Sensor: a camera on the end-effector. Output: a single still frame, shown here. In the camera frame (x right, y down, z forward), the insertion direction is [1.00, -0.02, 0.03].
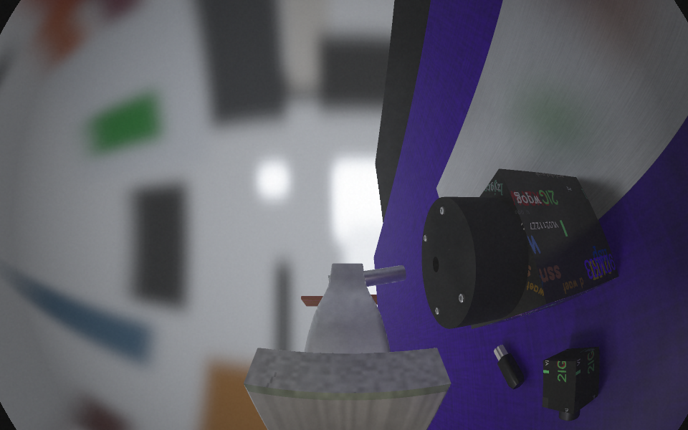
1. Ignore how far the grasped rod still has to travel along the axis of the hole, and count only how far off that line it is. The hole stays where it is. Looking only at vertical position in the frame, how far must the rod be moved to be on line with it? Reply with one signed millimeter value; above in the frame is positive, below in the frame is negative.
+3.7 mm

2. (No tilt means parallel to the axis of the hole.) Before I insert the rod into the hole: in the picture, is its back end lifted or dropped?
Dropped

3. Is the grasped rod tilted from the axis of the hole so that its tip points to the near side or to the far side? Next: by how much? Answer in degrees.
5° to the far side
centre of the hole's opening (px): [435, 264]
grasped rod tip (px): [403, 272]
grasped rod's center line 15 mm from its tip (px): [379, 276]
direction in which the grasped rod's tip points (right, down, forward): [0.99, -0.10, 0.13]
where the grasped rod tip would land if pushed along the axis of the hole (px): [434, 270]
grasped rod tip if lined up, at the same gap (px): [404, 266]
